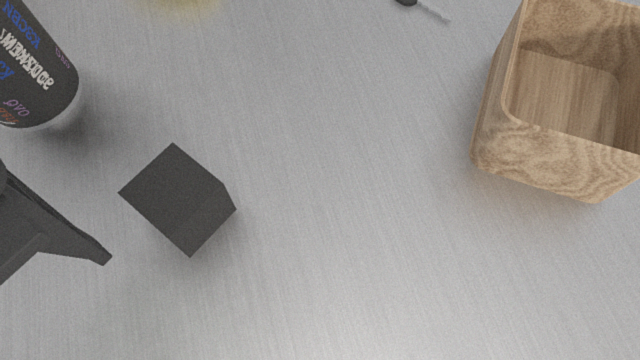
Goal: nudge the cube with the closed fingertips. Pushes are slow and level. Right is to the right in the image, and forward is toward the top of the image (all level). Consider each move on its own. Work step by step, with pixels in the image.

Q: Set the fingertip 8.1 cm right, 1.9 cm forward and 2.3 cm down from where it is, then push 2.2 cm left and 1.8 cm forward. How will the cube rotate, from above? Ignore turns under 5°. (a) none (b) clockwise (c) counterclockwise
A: Center of mass: (181, 201)
Path: (253, 230) to (221, 203)
Looking along the push, its line passes 1.6 cm right of the center of mass.
Pushing on the right turns it counterclockwise.
Answer: c

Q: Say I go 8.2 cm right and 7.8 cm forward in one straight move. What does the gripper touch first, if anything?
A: Path of the gripper's tip: (97, 251) to (255, 128)
Height above the table: 3.4 cm to 3.4 cm
After 2.7 cm, a finger hits the cube at (129, 202).
Answer: The cube

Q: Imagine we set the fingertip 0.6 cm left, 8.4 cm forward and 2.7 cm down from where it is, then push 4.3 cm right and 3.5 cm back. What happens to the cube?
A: Center of mass: (181, 201)
Path: (133, 140) to (190, 188)
Looking along the push, its line passes 1.1 cm left of the center of mass.
Pushing on the left turns it clockwise.
Answer: It slides, and turns clockwise by about 20° (seen from above).

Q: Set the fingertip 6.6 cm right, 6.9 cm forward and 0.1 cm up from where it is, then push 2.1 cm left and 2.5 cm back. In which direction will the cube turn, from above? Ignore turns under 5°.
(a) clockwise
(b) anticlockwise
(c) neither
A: Center of mass: (181, 201)
Path: (228, 140) to (189, 178)
The line of the push goes through the center of mass.
That leaves almost no lever to turn it.
Answer: c

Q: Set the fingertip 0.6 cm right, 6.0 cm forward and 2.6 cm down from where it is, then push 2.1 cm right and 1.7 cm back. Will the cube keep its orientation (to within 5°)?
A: Center of mass: (181, 201)
Path: (144, 172) to (172, 196)
The line of the push goes through the center of mass.
That leaves almost no lever to turn it.
Answer: Yes.

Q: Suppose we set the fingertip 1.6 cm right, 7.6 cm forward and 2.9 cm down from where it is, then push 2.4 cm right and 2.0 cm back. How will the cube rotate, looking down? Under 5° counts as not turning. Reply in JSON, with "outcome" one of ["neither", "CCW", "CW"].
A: Center of mass: (181, 201)
Path: (165, 153) to (197, 180)
Looking along the push, its line passes 1.8 cm left of the center of mass.
Pushing on the left turns it clockwise.
Answer: {"outcome": "CW"}

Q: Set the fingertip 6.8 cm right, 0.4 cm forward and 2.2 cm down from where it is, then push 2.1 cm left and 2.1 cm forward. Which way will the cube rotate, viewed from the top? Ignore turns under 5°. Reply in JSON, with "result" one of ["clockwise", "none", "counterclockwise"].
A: Center of mass: (181, 201)
Path: (230, 255) to (199, 222)
The line of the push goes through the center of mass.
That leaves almost no lever to turn it.
Answer: {"result": "none"}

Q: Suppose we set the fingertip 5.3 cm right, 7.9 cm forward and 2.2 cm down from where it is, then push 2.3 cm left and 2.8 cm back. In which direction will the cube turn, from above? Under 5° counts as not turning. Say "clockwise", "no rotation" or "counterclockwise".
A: Center of mass: (181, 201)
Path: (217, 143) to (177, 181)
Looking along the push, its line passes 1.6 cm right of the center of mass.
Pushing on the right turns it counterclockwise.
Answer: counterclockwise
